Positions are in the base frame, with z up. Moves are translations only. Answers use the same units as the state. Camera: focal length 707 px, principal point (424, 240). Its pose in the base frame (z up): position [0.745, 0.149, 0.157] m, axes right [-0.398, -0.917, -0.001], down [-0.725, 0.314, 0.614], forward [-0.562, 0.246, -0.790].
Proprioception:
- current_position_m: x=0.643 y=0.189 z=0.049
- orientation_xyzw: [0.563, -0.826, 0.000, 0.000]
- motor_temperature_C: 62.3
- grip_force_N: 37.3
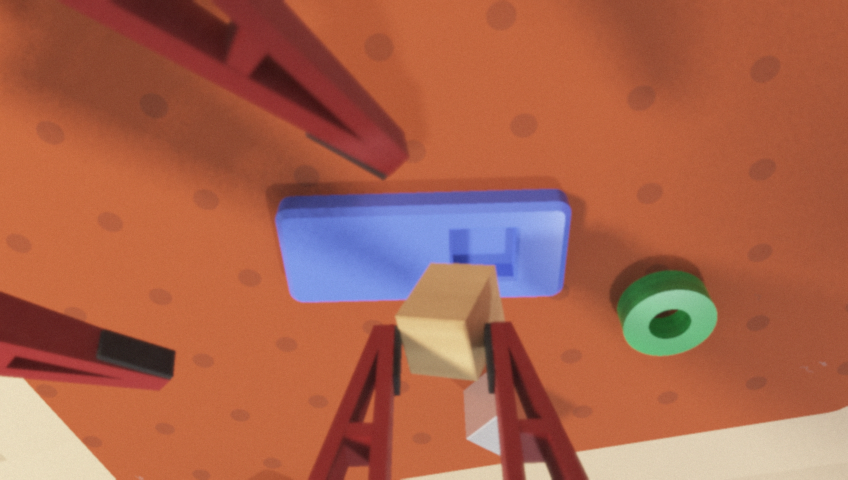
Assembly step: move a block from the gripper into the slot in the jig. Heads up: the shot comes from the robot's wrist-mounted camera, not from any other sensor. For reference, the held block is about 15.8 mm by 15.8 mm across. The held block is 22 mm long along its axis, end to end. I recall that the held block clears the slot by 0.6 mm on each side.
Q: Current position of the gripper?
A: x=0.643 y=0.189 z=0.049
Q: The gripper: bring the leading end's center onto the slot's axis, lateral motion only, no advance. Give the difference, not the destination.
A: x=-0.012 y=-0.001 z=0.000
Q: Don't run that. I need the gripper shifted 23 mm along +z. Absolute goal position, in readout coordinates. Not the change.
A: x=0.643 y=0.189 z=0.072
